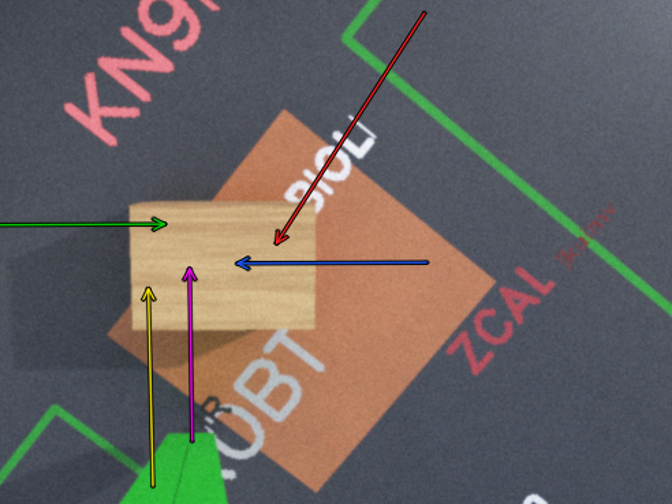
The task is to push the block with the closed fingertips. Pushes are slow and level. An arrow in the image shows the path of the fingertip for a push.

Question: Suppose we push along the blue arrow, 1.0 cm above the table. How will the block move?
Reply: It slides along with almost no turn.
